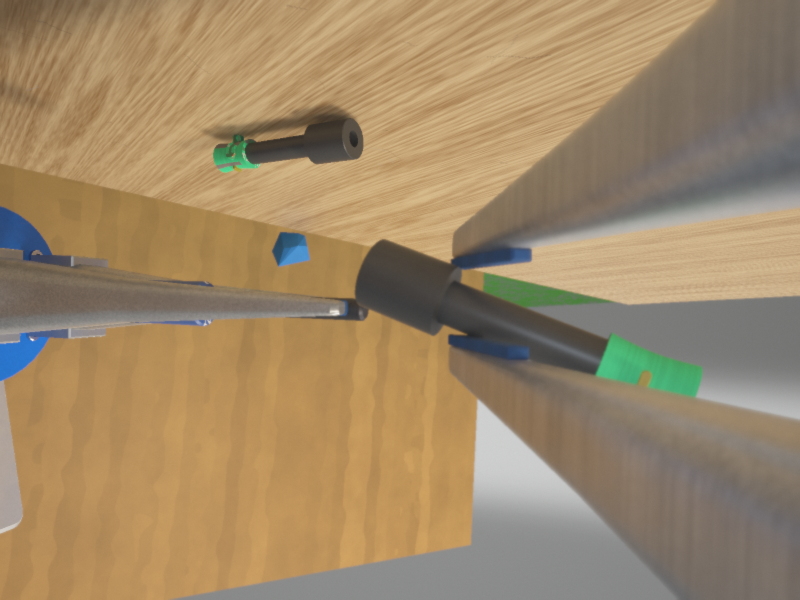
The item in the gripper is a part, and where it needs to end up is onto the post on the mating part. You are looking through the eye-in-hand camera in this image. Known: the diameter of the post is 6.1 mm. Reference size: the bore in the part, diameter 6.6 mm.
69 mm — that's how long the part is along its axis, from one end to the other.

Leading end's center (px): (372, 272)
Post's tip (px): (365, 309)
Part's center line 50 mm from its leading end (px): (590, 358)
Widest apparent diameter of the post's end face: 17 px
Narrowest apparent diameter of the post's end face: 6 px
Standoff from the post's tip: 11 mm
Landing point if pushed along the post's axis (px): (329, 271)
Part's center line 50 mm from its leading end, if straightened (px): (607, 276)
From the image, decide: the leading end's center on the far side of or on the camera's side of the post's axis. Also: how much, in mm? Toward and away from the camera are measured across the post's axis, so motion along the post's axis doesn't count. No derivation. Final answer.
Camera's side, 24 mm
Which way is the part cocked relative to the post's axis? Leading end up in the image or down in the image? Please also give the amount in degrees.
Up, 19 degrees
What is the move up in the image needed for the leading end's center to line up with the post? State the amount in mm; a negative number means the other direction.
-9
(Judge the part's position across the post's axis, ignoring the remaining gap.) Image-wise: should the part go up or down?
Down
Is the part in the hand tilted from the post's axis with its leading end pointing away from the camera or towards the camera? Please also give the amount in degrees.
0 degrees
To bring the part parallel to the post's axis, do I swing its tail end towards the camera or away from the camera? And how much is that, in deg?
0 degrees
